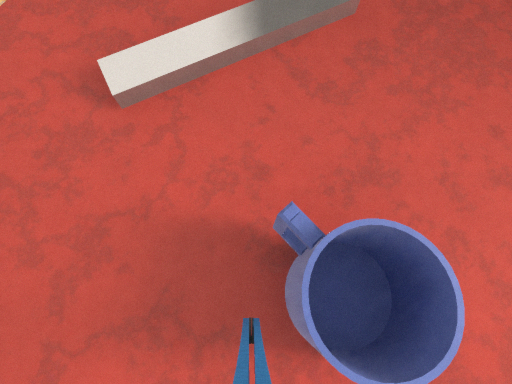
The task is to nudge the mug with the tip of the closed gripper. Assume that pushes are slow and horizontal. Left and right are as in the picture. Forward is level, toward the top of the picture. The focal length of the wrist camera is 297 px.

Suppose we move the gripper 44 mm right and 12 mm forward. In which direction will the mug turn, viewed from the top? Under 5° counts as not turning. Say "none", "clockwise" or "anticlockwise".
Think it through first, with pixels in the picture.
The push goes from [251, 320] to [329, 298].
In the picture, it goes mostly right.
The center of mass is at [346, 288]. Projected to the push's height, it's at [358, 288].
The push's line passes through the center of mass.
Pushing right, through the center of mass, slides it with almost no turn.
Answer: none

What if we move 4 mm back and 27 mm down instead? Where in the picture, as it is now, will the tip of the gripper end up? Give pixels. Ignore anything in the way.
[251, 323]

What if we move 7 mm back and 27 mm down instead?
[251, 328]
